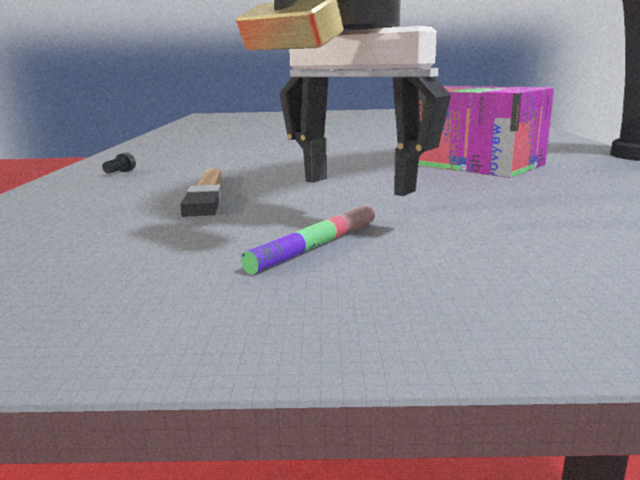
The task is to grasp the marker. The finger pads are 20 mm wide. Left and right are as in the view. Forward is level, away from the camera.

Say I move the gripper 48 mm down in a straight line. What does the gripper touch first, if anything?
The table
